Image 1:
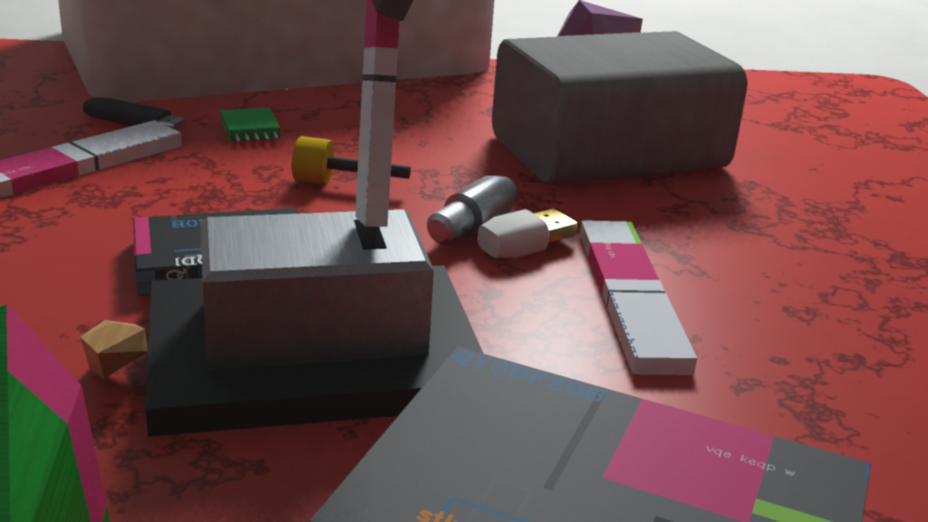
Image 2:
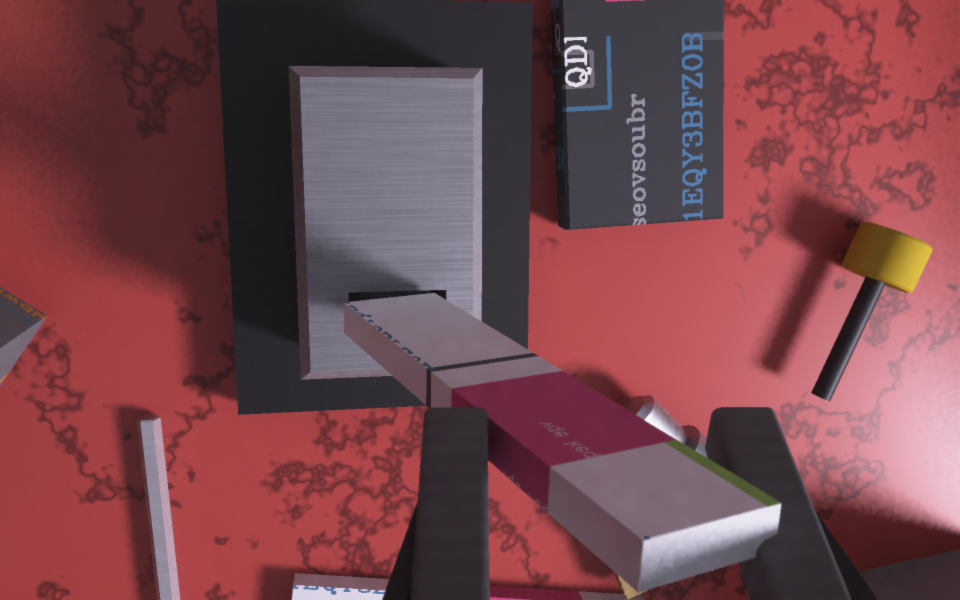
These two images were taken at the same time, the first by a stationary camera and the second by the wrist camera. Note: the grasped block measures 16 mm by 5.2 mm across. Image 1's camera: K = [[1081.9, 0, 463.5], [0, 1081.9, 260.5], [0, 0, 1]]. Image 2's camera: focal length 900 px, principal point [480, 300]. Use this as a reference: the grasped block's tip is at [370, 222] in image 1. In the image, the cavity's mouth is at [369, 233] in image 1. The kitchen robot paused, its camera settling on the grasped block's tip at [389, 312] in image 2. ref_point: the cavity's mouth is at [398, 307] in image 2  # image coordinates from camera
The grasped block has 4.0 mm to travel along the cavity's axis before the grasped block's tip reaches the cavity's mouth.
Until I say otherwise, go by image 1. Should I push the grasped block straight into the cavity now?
No. Swing the grasped block's rear end 18° towards the camera, pivoting on its tip. Move the grasped block 1.6 mm away from the camera. Then slide it straight in.
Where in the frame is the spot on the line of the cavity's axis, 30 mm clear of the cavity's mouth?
[373, 116]
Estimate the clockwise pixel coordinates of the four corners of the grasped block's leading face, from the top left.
[355, 217], [376, 218], [387, 227], [365, 226]
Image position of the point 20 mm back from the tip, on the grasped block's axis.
[375, 138]
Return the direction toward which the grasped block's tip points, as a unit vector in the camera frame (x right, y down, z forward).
[-0.07, 0.99, 0.16]
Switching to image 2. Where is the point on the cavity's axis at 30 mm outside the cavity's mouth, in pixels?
[413, 352]
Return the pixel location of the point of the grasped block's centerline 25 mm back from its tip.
[454, 359]
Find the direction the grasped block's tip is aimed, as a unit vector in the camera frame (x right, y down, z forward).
[-0.45, -0.25, 0.85]
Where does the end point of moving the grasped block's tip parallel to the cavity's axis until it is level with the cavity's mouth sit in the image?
[388, 307]
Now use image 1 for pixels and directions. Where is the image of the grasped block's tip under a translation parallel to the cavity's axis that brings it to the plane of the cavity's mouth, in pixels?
[370, 236]
